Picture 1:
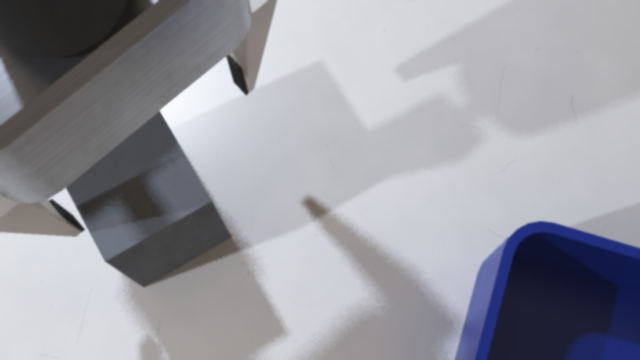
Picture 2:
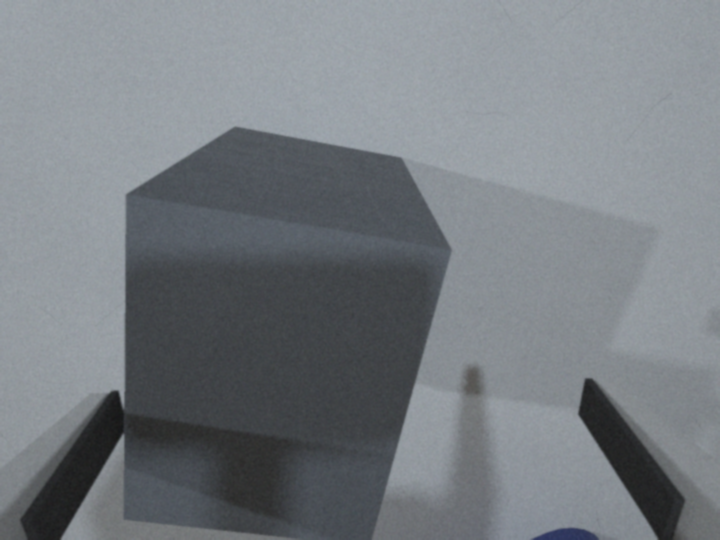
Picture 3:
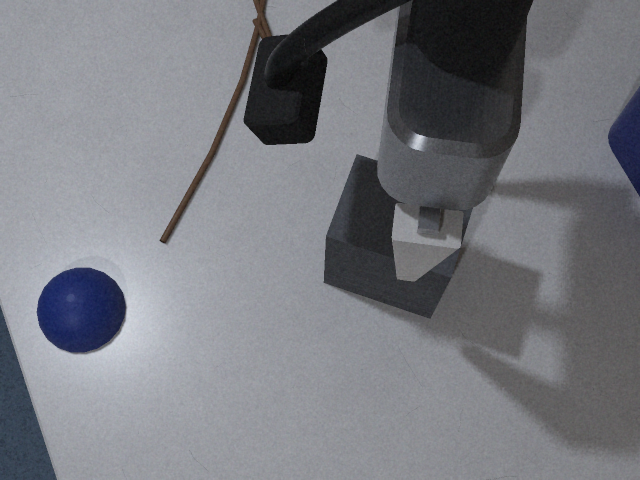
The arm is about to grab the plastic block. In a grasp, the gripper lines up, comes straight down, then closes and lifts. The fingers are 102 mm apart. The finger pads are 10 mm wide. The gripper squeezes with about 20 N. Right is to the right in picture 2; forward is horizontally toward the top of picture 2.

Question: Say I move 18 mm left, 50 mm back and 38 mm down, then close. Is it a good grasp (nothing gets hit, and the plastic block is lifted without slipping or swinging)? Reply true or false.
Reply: false
